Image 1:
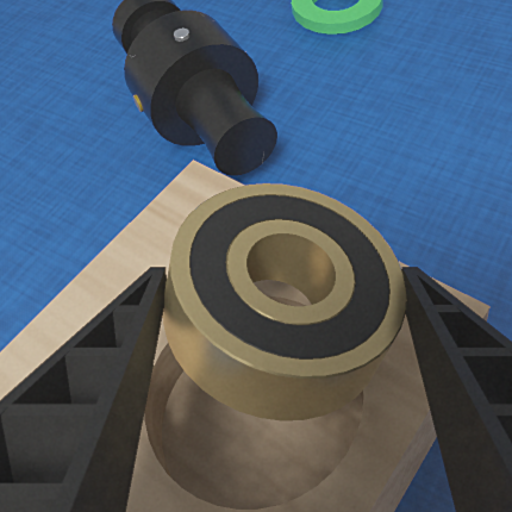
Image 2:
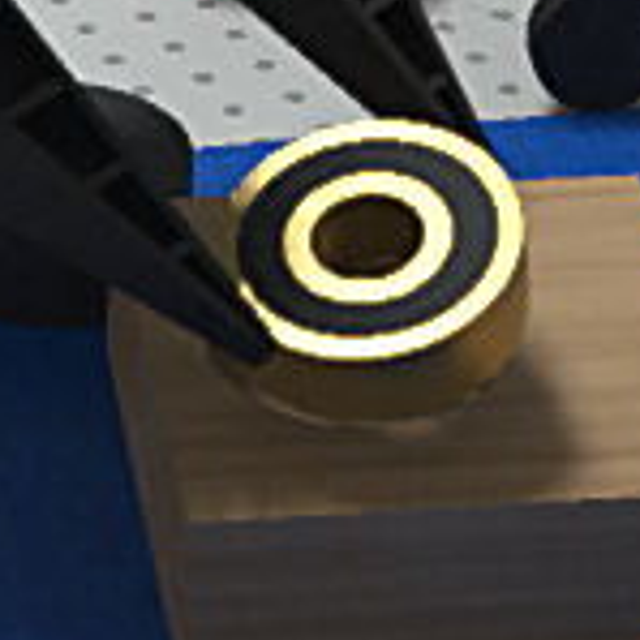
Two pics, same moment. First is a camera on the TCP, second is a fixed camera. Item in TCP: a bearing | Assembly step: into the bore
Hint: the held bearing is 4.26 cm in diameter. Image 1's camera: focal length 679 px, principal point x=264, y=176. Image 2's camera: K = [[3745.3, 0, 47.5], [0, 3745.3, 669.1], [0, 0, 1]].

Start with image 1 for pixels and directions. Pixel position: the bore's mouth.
x=252, y=391
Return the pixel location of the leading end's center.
x=274, y=314
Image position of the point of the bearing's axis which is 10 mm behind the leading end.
x=286, y=282
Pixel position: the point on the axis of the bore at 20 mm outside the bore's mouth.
x=235, y=343
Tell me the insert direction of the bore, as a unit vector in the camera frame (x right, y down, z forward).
[0.13, 0.66, 0.74]
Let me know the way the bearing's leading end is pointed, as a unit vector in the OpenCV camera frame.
[-0.20, 0.71, 0.68]
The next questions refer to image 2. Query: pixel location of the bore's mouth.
x=354, y=339
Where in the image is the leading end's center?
x=377, y=303
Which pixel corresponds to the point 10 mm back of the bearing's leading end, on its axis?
x=370, y=256
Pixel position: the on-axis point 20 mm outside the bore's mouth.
x=363, y=220
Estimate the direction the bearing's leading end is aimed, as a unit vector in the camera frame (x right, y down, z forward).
[0.17, 0.56, 0.81]
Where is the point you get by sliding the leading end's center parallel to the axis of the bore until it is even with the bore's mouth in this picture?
x=371, y=382
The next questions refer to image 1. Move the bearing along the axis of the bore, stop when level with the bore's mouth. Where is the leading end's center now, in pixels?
x=282, y=347
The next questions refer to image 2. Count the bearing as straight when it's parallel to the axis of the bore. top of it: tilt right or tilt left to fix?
right
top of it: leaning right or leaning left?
left
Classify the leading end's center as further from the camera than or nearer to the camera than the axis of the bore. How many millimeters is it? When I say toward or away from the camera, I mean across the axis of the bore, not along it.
Nearer, 11 mm
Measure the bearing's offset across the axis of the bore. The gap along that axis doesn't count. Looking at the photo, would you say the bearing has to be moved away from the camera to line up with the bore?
Yes
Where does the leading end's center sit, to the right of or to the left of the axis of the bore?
Right
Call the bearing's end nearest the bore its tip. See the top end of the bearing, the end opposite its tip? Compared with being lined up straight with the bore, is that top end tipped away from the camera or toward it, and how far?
Toward the camera, 18 degrees.
